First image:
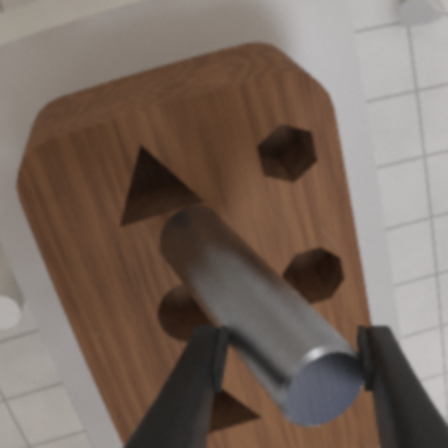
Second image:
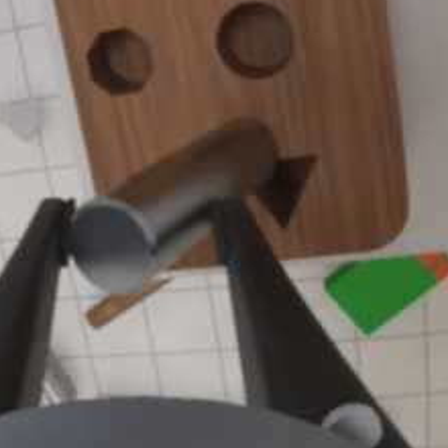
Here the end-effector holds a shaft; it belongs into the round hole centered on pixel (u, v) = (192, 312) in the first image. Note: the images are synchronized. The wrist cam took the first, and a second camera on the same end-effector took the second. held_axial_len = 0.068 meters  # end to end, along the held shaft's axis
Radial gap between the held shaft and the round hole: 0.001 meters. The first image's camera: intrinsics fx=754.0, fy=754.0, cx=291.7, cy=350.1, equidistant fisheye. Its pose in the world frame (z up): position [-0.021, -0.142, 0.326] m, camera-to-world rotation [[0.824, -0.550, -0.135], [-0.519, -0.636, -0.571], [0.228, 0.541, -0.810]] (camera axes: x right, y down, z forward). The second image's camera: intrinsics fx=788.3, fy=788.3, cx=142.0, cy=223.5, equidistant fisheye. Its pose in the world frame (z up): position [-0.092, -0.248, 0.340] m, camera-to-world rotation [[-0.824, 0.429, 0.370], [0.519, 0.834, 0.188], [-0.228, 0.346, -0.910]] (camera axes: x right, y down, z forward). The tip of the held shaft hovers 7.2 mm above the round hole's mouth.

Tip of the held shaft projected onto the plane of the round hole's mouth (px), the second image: (249, 143)
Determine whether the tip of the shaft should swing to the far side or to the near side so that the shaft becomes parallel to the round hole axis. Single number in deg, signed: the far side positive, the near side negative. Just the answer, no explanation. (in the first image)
2.2
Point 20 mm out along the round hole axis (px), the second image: (246, 52)
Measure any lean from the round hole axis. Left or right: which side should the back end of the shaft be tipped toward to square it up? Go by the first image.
Left
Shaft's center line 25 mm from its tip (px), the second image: (207, 178)
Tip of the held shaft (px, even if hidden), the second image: (246, 150)
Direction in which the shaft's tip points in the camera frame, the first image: [-0.44, -0.50, 0.74]
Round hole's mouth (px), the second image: (254, 40)
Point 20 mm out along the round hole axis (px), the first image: (202, 353)
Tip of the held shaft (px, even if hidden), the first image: (191, 237)
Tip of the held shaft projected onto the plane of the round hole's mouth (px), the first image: (188, 225)
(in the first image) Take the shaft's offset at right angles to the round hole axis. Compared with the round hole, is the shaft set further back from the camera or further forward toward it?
Further forward
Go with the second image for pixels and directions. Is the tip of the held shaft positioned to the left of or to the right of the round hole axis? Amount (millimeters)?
0 mm
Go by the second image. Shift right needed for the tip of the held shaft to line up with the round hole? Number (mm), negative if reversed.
0
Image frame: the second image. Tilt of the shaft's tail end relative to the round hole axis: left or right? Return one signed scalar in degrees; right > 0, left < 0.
-13.0
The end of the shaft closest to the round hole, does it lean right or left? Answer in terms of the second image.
It leans right.
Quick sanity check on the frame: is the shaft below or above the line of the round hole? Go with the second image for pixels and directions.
Below
